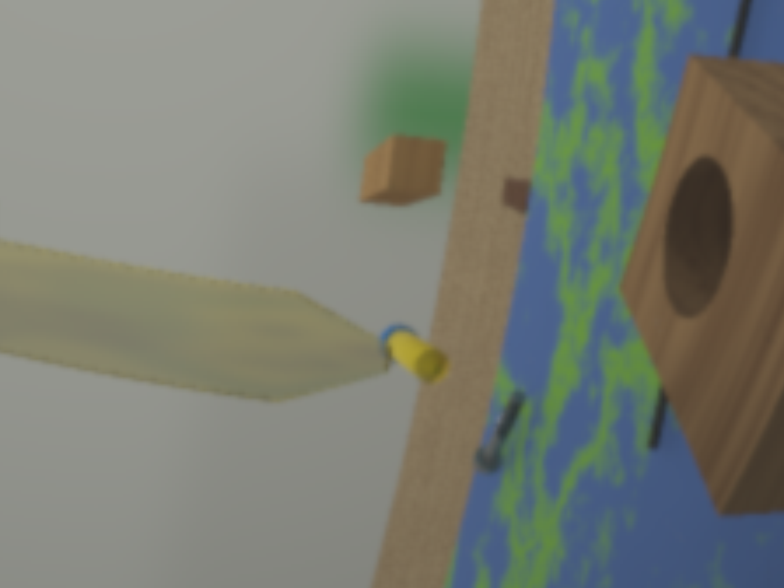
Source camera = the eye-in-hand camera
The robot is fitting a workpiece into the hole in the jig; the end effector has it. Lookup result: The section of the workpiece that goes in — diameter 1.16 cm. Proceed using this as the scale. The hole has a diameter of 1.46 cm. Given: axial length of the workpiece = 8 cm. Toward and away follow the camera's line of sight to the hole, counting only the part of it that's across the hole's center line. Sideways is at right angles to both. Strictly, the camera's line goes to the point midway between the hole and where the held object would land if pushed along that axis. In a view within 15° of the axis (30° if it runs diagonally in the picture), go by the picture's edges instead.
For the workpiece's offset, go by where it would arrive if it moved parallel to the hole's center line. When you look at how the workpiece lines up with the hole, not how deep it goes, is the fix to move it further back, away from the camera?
No
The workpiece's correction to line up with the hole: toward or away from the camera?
Toward
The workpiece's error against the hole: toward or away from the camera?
Away
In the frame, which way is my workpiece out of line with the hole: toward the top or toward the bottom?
bottom
